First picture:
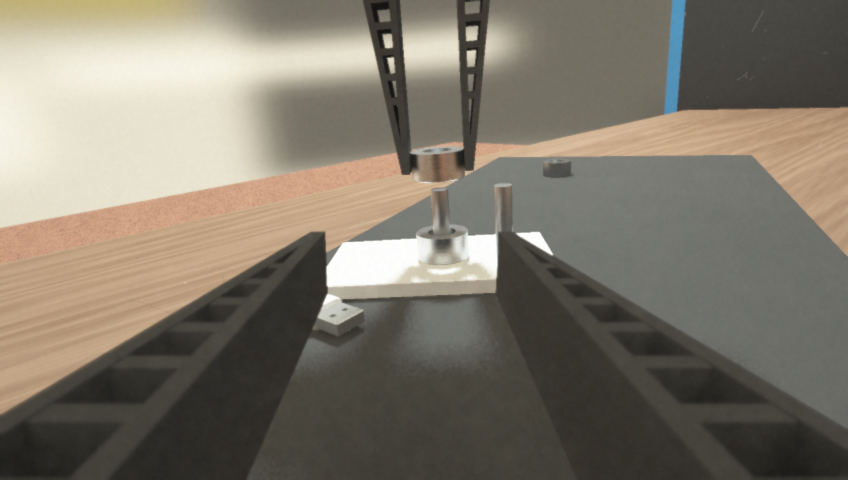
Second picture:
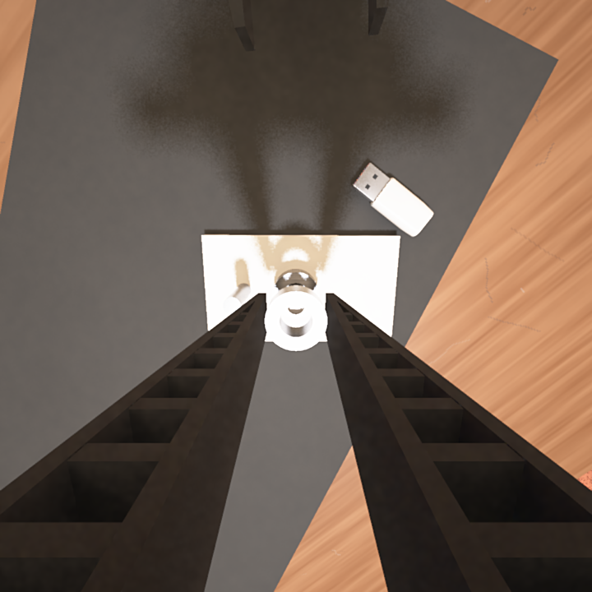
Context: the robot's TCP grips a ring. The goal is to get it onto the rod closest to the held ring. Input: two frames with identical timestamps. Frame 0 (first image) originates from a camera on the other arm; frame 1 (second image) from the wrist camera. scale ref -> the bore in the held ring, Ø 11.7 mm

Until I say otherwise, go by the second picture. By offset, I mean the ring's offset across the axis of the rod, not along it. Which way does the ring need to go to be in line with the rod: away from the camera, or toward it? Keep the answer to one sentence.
It needs to go toward the camera.

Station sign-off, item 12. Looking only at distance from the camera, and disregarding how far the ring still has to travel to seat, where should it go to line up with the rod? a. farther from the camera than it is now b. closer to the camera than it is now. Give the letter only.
b

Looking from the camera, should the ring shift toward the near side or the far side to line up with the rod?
Near side
